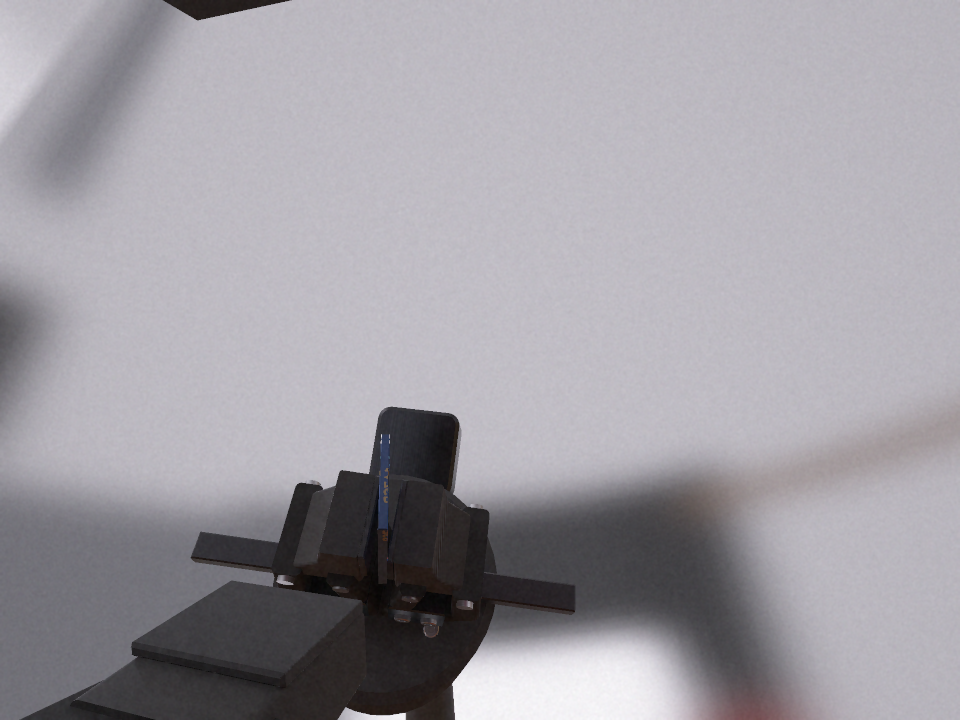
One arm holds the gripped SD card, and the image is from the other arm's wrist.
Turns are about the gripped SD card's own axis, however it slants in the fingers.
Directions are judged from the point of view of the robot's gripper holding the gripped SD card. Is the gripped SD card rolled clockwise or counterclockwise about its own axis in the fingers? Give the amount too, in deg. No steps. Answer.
Clockwise, 10°
